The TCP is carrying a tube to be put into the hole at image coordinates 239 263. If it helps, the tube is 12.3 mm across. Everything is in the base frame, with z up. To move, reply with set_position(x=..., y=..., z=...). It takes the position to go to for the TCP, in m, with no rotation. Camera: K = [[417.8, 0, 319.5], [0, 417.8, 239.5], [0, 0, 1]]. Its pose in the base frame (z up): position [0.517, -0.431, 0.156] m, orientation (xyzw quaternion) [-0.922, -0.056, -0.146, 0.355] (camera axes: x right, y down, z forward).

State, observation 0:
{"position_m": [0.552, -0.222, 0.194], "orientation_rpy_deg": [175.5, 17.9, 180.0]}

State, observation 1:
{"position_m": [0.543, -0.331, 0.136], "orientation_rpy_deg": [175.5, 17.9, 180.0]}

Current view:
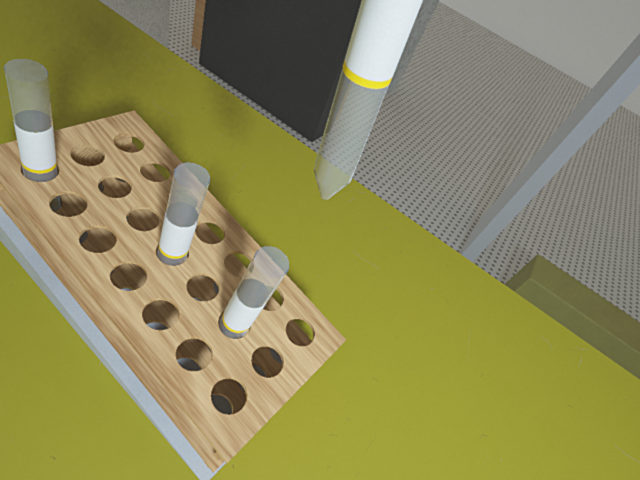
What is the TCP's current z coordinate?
0.136
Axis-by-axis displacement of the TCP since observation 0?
[-0.009, -0.109, -0.058]
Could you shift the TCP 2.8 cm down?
set_position(x=0.543, y=-0.331, z=0.108)
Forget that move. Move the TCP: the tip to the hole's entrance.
set_position(x=0.523, y=-0.314, z=0.069)
